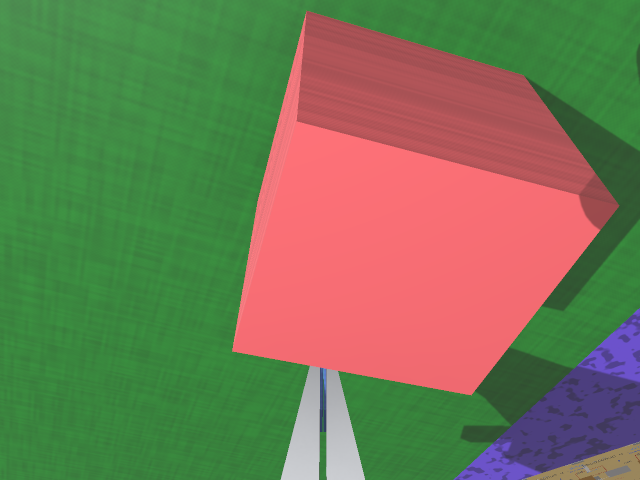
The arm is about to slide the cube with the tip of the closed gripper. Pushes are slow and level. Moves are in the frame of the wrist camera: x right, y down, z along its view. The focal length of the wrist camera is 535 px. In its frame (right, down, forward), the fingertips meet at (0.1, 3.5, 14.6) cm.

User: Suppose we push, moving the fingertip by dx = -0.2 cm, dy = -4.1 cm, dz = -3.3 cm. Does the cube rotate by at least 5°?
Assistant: Yes

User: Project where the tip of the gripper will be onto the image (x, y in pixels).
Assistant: (313, 212)
